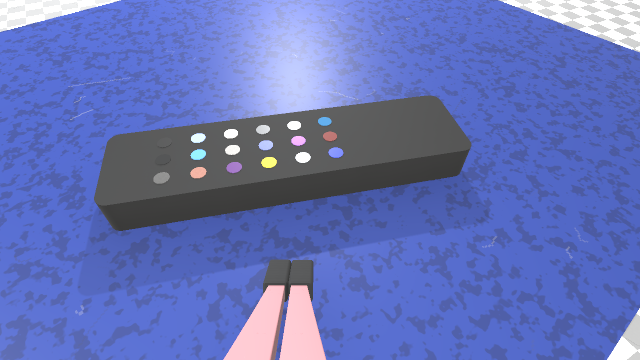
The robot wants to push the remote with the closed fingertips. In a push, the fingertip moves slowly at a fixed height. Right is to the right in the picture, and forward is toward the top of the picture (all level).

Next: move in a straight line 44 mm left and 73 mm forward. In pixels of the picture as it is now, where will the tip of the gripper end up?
(215, 143)

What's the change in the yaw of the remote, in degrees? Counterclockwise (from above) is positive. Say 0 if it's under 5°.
-27
